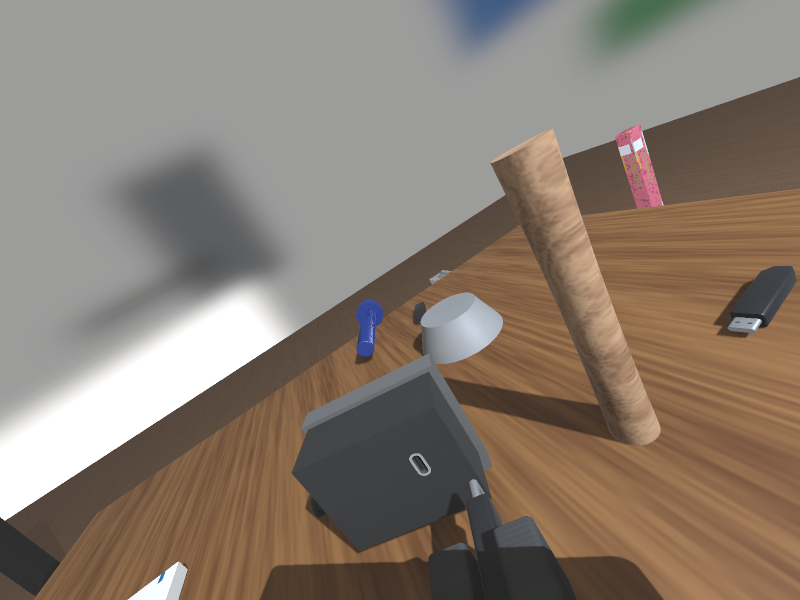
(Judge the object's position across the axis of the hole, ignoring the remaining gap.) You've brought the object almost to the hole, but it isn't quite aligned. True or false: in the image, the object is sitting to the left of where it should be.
False
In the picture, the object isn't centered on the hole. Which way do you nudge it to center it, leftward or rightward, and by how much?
Leftward, 17 mm
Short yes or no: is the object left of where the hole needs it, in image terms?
No
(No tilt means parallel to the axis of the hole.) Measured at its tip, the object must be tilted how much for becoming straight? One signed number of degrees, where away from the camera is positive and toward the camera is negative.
-1.7°
